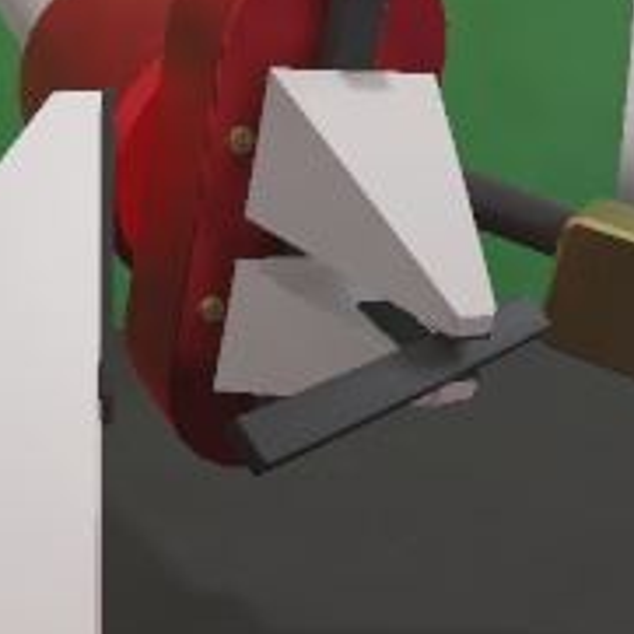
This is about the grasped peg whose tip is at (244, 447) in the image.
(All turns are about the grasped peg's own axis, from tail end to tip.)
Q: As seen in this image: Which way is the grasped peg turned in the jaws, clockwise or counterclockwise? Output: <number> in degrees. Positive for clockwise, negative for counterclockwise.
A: 29
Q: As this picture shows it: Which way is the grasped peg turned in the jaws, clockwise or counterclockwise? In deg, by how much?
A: clockwise, 29°
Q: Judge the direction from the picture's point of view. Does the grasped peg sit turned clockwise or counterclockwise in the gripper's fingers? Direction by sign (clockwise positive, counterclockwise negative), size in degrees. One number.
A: 29
